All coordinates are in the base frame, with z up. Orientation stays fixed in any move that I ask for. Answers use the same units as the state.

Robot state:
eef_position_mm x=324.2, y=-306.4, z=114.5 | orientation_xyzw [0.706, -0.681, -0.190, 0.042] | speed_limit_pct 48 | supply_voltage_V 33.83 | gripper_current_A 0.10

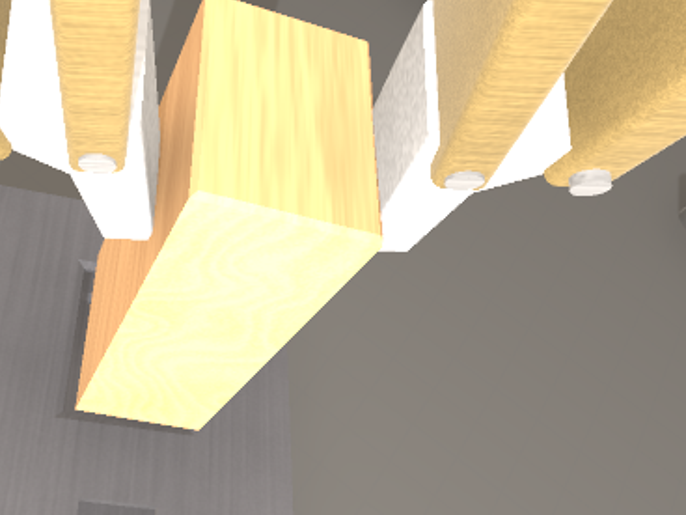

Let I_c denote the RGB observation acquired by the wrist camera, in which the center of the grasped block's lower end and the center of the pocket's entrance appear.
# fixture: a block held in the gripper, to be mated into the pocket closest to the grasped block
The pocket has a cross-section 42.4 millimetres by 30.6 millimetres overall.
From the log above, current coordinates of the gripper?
x=324.2, y=-306.4, z=114.5
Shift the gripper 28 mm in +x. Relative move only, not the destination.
x=28.0, y=0.0, z=0.0
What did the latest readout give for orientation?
[0.706, -0.681, -0.190, 0.042]
